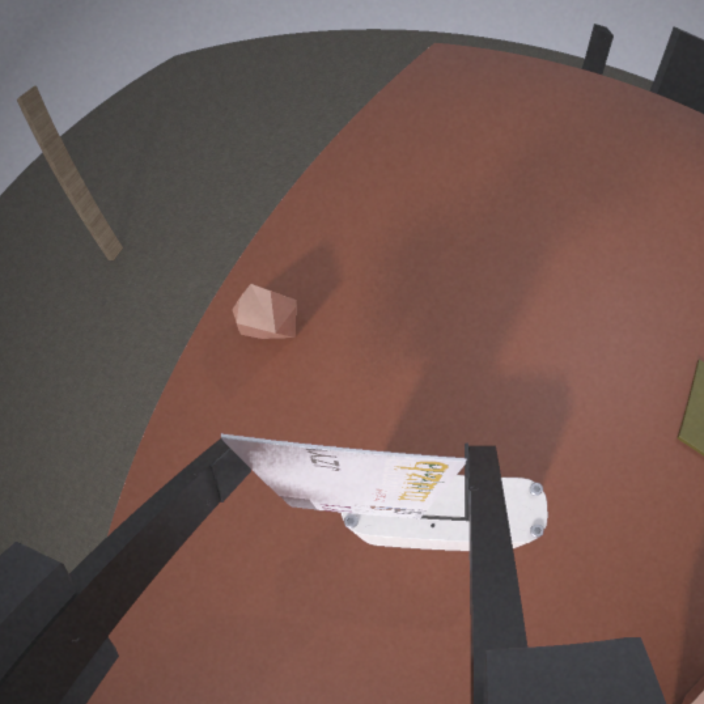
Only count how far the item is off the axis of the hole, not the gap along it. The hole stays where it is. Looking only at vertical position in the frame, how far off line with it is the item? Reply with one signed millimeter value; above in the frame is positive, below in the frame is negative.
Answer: -1.2 mm

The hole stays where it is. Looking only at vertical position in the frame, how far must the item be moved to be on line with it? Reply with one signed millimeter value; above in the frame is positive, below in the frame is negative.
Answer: +1.2 mm

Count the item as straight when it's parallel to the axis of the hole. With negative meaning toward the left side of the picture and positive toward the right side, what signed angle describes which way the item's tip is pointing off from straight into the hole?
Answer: -6.4°

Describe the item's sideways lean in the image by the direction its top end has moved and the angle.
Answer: Right, 6.4°

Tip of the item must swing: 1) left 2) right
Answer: 2

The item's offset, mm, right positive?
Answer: -32.7 mm

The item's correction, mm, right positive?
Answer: 32.7 mm

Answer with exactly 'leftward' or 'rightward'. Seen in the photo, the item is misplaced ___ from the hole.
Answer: leftward
